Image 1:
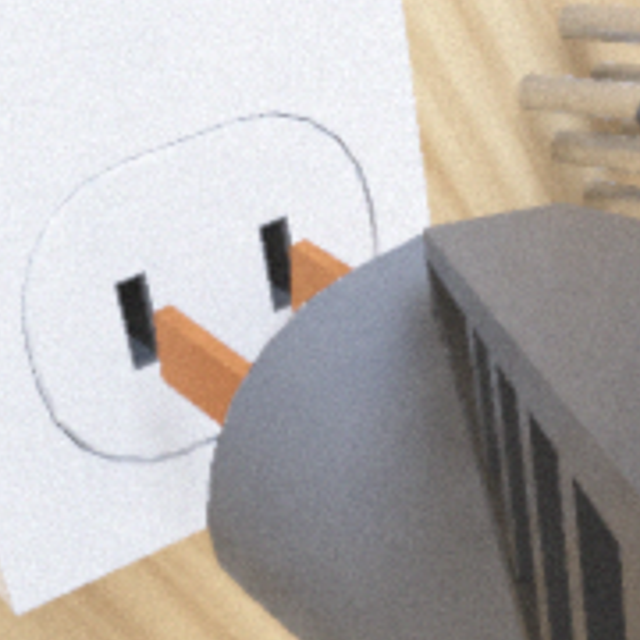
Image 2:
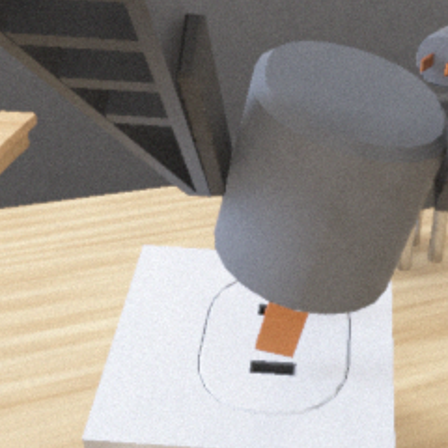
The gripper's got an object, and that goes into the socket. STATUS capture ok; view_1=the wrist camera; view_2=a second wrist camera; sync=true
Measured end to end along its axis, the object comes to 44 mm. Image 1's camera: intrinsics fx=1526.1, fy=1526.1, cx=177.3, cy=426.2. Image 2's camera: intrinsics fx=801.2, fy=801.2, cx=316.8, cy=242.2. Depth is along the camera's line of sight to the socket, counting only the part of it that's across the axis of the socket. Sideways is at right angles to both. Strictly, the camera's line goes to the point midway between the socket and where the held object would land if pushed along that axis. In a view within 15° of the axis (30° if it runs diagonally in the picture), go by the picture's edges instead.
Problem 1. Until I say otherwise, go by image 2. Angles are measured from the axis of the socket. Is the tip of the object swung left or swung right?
It's swung left.
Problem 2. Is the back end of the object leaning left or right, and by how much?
Right, 14°
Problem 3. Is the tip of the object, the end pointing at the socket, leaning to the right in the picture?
No
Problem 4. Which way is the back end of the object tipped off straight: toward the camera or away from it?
The back end is tipped away from the camera.
